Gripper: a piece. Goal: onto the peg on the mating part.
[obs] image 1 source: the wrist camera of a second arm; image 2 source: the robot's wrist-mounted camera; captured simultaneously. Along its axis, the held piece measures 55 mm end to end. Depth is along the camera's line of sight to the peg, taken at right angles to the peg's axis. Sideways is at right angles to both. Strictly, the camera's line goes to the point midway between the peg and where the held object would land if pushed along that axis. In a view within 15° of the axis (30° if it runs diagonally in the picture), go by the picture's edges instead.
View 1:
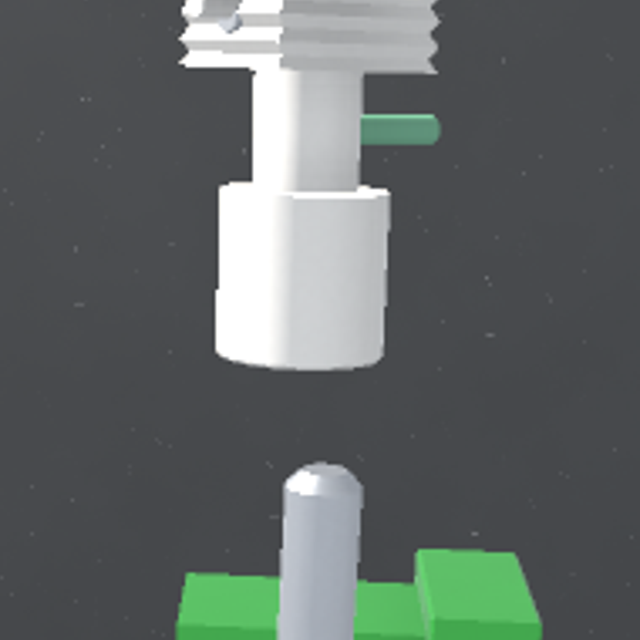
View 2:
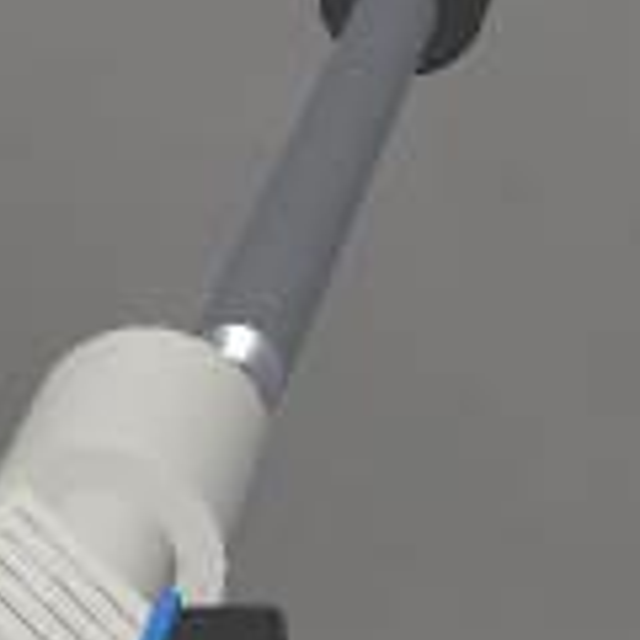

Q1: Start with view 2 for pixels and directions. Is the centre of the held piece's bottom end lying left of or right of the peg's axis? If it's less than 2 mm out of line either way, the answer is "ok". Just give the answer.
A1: left
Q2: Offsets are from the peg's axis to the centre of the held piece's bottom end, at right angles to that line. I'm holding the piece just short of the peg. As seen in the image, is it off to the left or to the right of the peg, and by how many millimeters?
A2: To the left, 3 mm
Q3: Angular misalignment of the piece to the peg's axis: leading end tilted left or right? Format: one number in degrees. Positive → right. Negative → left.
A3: -1
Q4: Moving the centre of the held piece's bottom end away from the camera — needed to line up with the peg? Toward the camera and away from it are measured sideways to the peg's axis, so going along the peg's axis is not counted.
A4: yes
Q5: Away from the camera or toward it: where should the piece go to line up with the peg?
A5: Away from it
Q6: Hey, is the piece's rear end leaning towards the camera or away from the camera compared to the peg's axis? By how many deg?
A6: towards, 2°
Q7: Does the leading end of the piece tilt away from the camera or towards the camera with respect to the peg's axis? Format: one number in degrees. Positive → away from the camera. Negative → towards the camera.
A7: 2
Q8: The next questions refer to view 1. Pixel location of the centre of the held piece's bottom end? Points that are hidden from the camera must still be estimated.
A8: (299, 355)
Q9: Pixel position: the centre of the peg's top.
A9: (324, 470)
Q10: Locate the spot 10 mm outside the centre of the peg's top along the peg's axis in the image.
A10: (331, 360)
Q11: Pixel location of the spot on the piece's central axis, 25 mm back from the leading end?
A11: (309, 59)
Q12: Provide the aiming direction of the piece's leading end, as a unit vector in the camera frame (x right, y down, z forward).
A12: [-0.04, 0.98, 0.21]
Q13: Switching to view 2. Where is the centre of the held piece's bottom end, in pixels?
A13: (152, 432)
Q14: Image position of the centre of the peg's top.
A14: (227, 384)
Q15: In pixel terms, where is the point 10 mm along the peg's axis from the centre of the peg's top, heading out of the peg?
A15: (190, 467)
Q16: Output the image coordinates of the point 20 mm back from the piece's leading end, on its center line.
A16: (70, 621)
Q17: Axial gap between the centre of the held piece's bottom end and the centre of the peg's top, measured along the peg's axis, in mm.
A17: 11 mm
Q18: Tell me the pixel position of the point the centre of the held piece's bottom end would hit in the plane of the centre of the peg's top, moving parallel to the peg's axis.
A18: (194, 345)
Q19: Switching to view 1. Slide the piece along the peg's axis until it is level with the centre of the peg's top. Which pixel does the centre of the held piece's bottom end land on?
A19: (293, 474)
